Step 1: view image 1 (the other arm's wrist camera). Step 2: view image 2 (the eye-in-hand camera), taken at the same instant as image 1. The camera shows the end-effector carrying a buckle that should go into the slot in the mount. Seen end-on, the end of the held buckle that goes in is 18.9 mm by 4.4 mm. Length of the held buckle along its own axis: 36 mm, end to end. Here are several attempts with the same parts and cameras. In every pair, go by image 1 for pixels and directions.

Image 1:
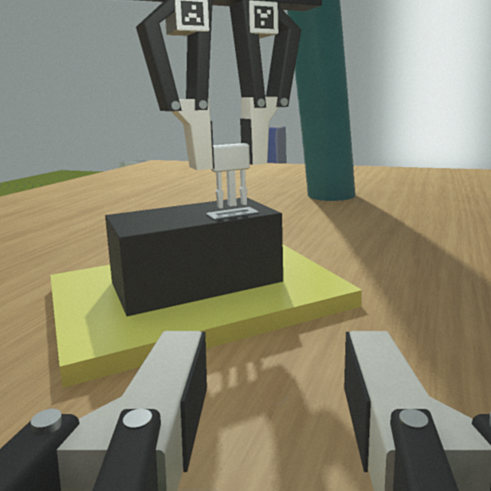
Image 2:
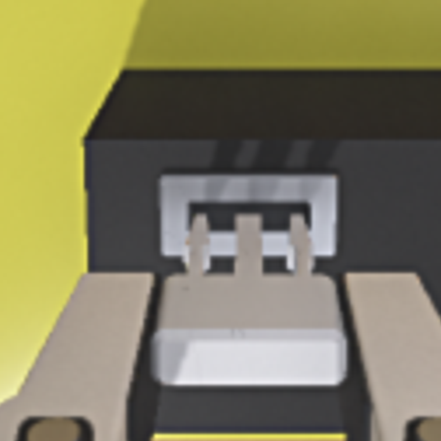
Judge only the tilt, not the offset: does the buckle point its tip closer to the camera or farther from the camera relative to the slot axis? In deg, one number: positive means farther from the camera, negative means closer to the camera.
0
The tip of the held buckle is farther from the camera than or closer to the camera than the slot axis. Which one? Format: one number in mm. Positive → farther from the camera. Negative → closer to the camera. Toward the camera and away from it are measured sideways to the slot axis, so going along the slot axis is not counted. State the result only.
0.0
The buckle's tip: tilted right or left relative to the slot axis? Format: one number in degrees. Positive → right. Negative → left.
0
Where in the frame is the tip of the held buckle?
(232, 205)
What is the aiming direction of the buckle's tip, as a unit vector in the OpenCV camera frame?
[0.02, 0.98, 0.20]

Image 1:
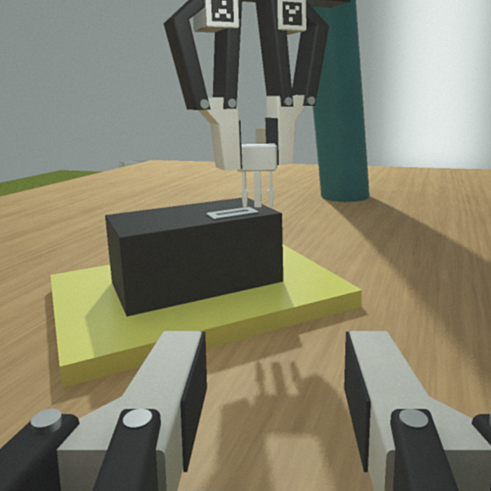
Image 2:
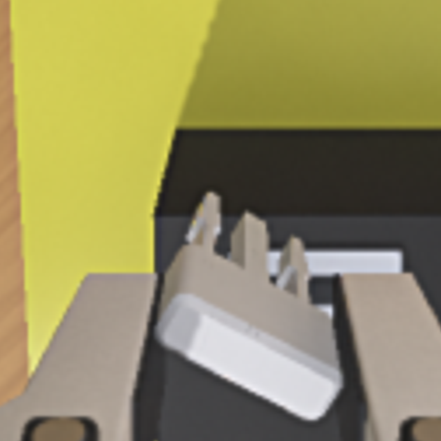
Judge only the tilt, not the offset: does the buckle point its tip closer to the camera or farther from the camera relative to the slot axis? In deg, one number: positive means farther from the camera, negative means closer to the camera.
0
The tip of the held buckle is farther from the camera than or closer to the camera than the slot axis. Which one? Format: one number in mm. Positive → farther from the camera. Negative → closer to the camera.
-8.0
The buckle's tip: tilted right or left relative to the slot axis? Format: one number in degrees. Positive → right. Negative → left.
0
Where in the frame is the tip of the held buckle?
(258, 207)
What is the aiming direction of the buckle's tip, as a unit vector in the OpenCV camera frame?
[0.02, 0.98, 0.20]

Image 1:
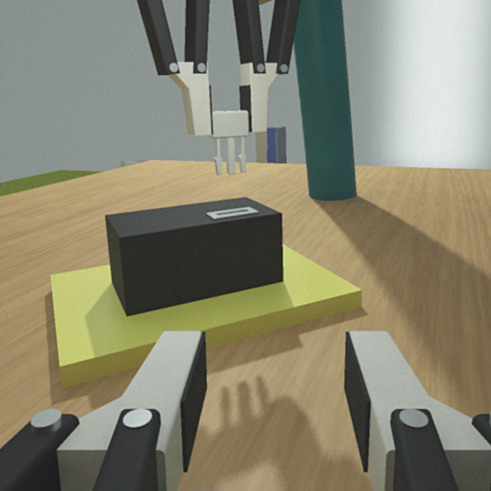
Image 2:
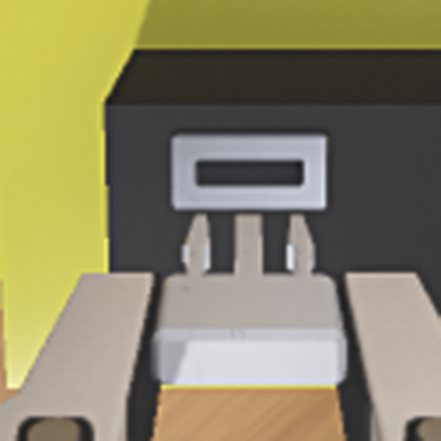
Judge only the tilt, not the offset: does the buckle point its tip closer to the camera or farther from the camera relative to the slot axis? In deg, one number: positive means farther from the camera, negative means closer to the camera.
0
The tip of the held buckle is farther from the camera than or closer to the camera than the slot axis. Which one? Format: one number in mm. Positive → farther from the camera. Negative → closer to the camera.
+0.1
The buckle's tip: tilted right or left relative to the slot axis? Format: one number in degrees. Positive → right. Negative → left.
0
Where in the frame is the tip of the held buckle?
(231, 173)
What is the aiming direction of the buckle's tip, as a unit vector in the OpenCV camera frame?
[0.02, 0.98, 0.20]

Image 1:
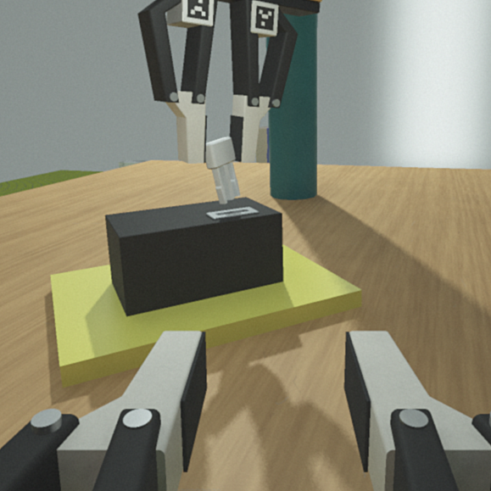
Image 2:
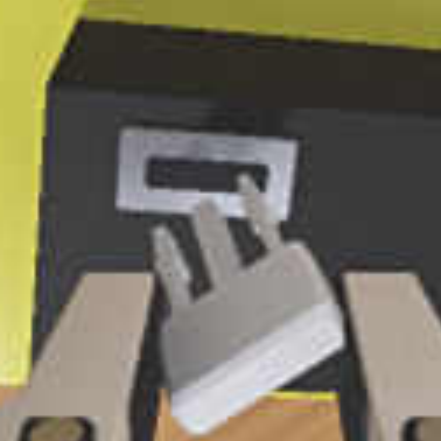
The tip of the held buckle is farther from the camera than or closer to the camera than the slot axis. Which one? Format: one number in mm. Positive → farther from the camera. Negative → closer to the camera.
+2.6
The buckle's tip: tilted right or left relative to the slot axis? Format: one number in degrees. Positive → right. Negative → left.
+10
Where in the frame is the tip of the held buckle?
(230, 199)
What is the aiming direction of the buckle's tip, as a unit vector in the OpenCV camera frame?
[0.20, 0.96, 0.21]
